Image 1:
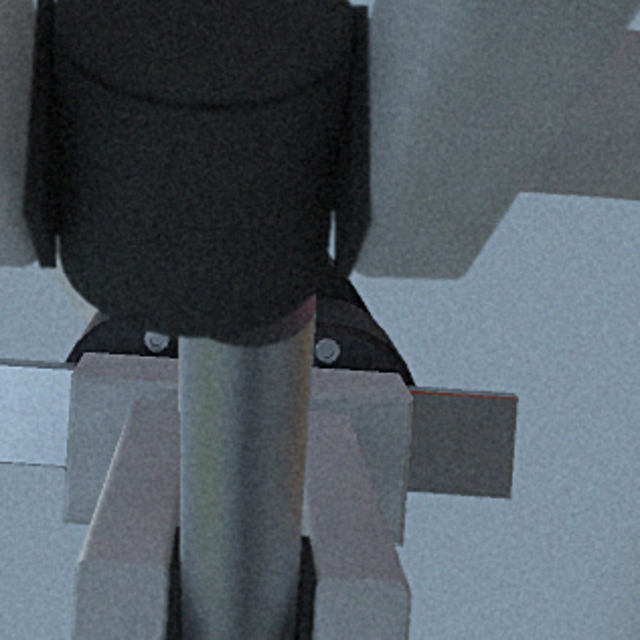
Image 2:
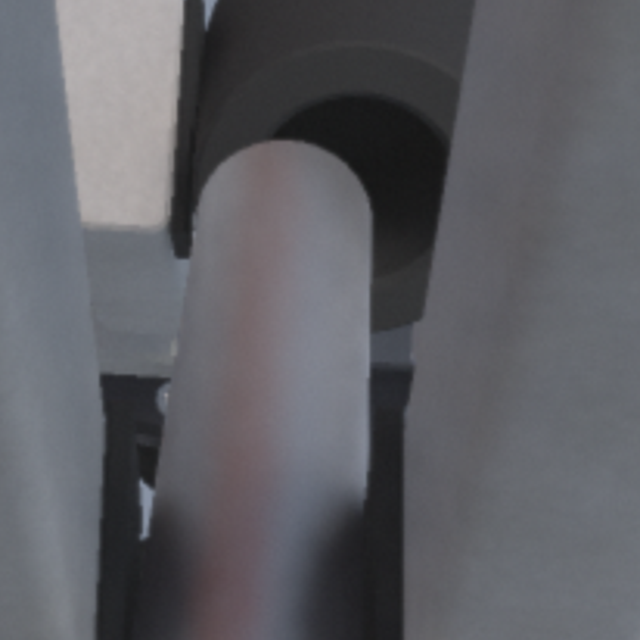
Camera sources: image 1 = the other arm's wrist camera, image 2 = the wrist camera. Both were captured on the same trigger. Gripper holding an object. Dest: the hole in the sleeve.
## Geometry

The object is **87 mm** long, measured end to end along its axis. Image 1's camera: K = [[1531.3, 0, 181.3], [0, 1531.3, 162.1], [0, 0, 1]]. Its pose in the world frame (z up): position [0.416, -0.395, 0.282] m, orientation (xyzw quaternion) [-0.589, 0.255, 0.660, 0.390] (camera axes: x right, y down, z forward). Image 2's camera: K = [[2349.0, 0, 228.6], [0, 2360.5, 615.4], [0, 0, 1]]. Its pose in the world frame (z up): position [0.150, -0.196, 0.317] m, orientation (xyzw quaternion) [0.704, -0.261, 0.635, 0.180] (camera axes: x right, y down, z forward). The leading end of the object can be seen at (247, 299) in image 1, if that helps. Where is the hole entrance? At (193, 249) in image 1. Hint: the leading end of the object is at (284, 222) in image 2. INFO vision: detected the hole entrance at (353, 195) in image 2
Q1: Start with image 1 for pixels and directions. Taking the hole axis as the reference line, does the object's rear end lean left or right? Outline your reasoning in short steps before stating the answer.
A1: Tip at (247, 299)
50 mm back along its center line: (238, 611)
If it were straight, that would be at (222, 618)
The difference has a component of 15.2 px right
At about 8.39 px/mm, that's 15.2 / 8.39 = 1.8 mm
Its rear end leans asin(1.8 / 50) = 2° that way, so its tip points left
Answer: Right
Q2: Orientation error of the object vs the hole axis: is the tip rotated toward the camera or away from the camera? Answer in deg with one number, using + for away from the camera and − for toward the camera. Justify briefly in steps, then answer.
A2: Tip at (247, 299)
50 mm back along its center line: (238, 611)
If it were straight, that would be at (222, 618)
The difference has a component of 7.3 px away from the camera
At about 6.9 px/mm, that's 7.3 / 6.9 = 1.1 mm
Its rear end leans asin(1.1 / 50) = 1° that way, so its tip points toward the camera
Answer: -1
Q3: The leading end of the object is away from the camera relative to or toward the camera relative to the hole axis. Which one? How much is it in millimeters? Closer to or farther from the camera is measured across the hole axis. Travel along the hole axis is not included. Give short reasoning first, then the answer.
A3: Image 1: tip at (247, 299), hole at (193, 249)
Image 2: tip at (284, 222), hole at (353, 195)
Let g be the gap along the axis, d the offset away from image 1's camera, and s the offset to the right in image 1
s ≈ 5.6 mm
In image 1 it looks 4.7 mm out along the axis: 0.78 g - 0.63 d + 0.02 s = 4.7
In image 2 it looks 1.8 mm out along the axis: 0.44 g - 0.89 d - 0.08 s = 1.8
Solving: g = 6.4 mm, d = 0.6 mm
Answer: Away, 0.6 mm
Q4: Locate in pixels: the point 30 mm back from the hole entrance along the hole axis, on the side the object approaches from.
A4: (182, 464)
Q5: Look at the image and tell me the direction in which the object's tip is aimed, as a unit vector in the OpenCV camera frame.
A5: [0.00, -0.80, -0.60]
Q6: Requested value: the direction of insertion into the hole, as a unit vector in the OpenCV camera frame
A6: [0.03, -0.81, -0.58]
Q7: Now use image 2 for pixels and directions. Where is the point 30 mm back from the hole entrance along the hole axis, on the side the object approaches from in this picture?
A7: (362, 387)
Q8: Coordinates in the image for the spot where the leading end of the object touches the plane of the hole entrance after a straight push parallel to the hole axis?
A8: (284, 184)
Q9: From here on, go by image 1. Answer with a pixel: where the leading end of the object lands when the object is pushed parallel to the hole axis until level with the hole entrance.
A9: (251, 248)
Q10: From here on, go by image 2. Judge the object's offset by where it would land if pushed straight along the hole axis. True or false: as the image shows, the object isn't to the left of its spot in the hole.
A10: False
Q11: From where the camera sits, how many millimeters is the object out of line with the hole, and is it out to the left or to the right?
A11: 5.6 mm, to the left
